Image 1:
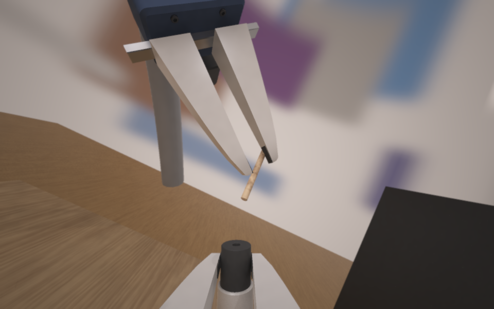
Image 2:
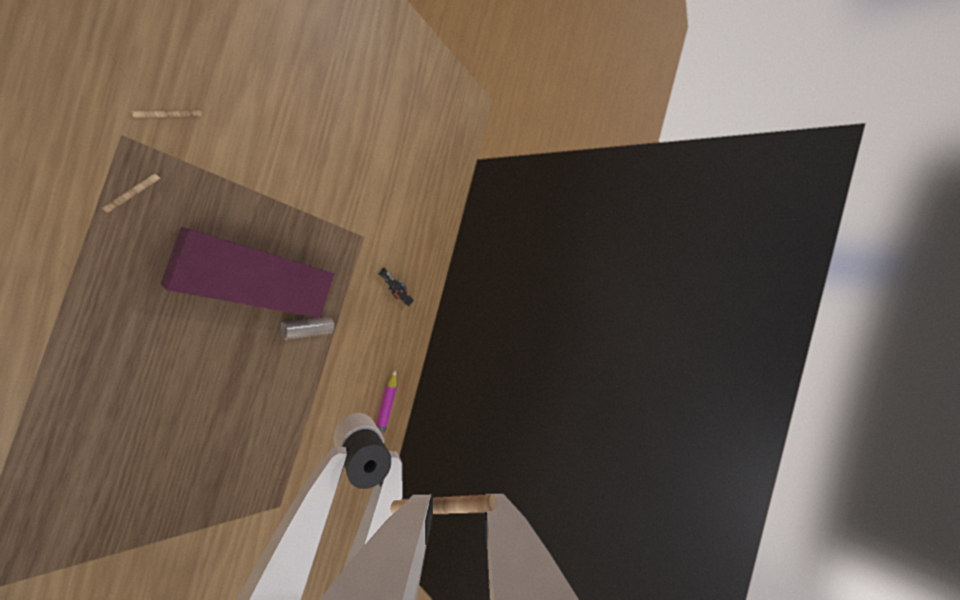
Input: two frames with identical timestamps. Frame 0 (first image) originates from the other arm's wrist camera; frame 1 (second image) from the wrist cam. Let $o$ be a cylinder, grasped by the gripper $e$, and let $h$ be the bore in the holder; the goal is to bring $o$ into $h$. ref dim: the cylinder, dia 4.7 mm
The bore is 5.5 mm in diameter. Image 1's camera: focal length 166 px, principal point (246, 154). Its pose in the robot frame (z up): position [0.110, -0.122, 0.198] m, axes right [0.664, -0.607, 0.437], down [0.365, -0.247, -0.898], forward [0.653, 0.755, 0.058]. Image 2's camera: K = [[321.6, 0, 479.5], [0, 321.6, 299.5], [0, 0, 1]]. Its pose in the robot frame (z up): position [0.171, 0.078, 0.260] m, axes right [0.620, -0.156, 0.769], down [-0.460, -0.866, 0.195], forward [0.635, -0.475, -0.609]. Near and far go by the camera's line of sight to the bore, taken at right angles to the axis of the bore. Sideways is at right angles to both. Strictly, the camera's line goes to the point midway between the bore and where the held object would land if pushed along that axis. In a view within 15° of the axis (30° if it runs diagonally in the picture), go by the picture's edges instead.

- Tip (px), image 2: (394, 507)
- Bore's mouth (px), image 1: (236, 244)
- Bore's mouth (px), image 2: (370, 466)
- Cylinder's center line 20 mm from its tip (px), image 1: (253, 175)
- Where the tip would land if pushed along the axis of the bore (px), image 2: (378, 473)
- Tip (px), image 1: (243, 199)
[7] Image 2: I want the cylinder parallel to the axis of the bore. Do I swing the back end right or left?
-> Left
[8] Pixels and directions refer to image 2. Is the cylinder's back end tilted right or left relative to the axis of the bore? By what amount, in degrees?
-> 34° right
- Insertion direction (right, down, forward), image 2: [-0.49, 0.04, 0.87]
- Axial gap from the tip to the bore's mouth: 29 mm
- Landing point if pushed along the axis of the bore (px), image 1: (243, 246)
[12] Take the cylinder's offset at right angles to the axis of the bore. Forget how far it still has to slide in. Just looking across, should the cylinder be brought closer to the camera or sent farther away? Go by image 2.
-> closer
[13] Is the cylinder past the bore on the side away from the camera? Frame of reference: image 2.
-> Yes
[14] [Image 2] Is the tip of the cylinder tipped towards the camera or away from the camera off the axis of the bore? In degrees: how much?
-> 7° away
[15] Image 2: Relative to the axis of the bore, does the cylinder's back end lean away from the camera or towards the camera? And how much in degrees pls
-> 7° towards
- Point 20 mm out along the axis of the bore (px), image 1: (236, 212)
